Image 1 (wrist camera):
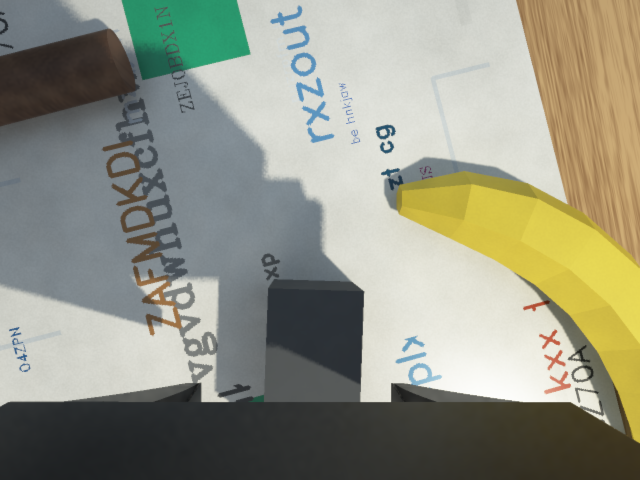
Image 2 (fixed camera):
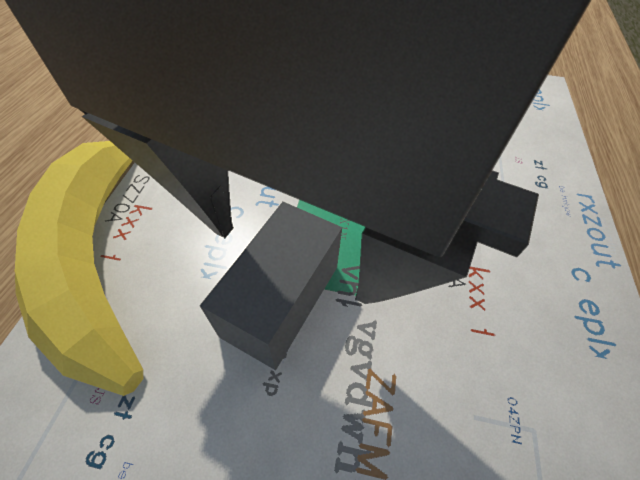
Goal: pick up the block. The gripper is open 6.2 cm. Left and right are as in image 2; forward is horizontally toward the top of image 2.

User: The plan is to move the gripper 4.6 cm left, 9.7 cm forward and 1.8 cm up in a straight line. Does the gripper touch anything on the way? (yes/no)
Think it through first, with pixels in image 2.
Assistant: Path of the gripper's tip: [290, 261] to [211, 87]
Height above the table: 3.7 cm to 5.5 cm
Nothing is in the way.
Answer: no
